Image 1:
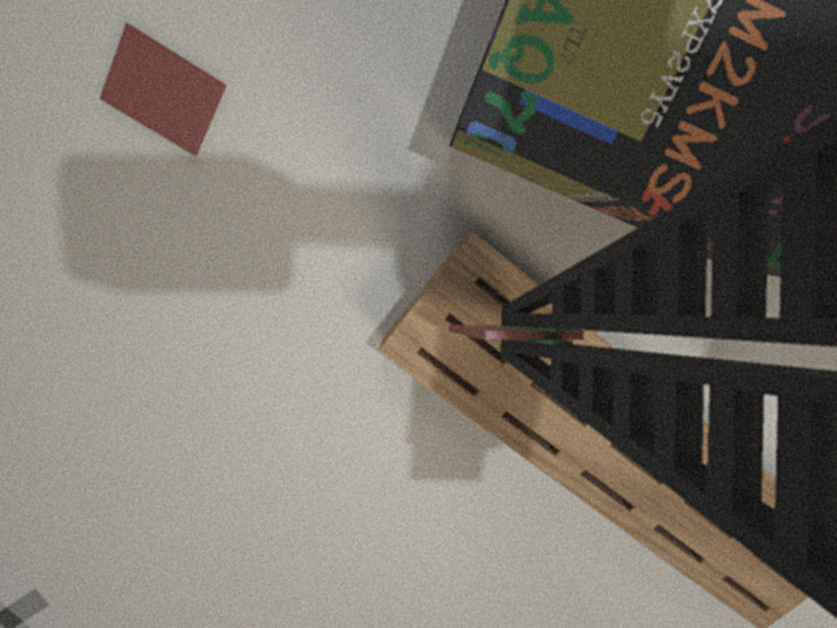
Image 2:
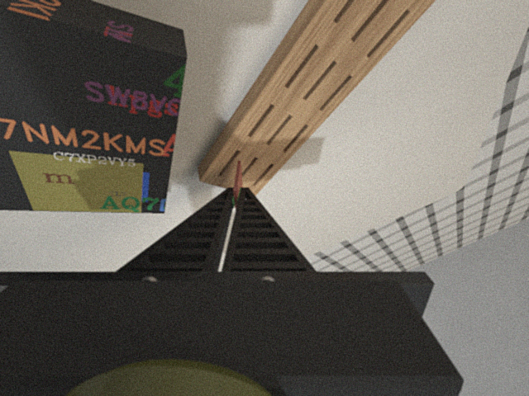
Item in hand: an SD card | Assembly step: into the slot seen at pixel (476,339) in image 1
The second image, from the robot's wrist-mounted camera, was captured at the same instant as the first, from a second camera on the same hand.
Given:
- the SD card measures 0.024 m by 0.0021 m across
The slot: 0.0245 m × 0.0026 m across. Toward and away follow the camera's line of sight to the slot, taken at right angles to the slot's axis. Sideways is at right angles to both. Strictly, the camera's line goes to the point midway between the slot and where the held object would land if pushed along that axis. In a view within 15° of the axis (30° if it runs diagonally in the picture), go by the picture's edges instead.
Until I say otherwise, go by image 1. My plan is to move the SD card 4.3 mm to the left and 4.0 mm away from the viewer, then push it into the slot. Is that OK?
Not yet. Tilt the SD card's tail end 16° to the left and 8° away from the viewer, pivoting on its leading end. Twist it 36° clockwise, as seen from its tail end. Then make that move, and guide it straight in.
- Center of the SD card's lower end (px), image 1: (487, 328)
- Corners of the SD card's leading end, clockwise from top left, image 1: (448, 324), (524, 325), (524, 332), (448, 331)
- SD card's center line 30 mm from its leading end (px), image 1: (532, 334)
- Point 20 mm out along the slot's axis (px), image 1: (485, 362)
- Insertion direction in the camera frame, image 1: [0.02, -0.25, 0.97]
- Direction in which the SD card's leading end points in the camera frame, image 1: [-0.18, -0.01, 0.98]
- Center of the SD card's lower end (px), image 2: (240, 175)
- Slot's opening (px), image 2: (246, 170)
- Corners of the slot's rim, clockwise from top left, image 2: (255, 157), (258, 158), (238, 181), (235, 180)
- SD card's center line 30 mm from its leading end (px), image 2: (236, 204)
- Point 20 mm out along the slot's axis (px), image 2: (252, 191)
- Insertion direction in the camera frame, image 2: [-0.25, -0.76, 0.61]
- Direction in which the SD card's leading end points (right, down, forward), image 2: [0.00, -0.65, 0.76]
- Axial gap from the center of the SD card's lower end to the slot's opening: 6.1 mm
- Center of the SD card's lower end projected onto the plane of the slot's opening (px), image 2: (238, 169)
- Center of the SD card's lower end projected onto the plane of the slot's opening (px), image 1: (484, 323)
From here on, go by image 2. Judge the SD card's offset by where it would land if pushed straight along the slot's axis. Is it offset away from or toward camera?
Toward
